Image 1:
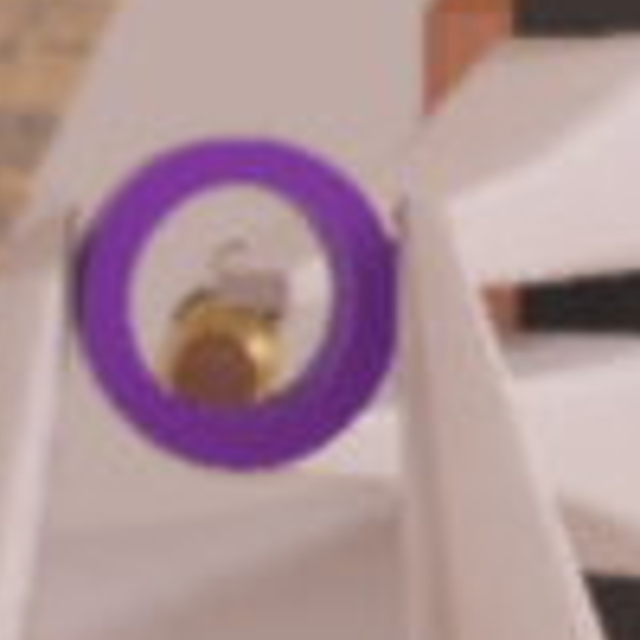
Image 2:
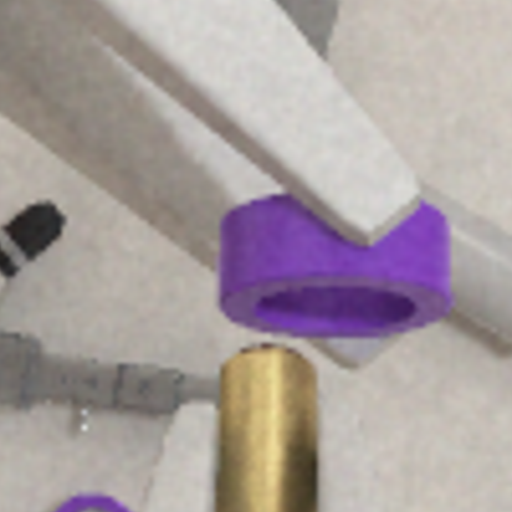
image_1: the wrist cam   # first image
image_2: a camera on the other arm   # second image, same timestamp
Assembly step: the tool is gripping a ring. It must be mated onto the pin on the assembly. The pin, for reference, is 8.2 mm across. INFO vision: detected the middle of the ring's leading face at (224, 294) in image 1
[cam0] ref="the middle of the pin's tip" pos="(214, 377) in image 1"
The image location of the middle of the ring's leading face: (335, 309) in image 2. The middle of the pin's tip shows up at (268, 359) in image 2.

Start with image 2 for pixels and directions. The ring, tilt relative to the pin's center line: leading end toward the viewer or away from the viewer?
Away
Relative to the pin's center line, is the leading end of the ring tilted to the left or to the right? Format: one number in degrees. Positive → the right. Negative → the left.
0
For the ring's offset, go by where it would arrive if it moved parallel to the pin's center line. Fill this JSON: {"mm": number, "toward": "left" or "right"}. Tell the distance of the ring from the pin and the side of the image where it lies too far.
{"mm": 5.8, "toward": "right"}
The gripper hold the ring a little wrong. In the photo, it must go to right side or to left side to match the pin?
Left side
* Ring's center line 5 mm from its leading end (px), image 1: (237, 299)
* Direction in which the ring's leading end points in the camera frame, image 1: [-0.19, 0.18, 0.97]
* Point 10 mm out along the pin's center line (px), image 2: (269, 257)
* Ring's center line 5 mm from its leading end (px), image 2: (334, 254)
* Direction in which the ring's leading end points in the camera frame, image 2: [0.00, 0.91, -0.41]
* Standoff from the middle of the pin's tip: 4.5 mm
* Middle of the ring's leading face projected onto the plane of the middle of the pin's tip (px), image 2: (335, 356)
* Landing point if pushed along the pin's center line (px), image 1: (225, 290)
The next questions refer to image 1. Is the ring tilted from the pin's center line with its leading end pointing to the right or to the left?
Left
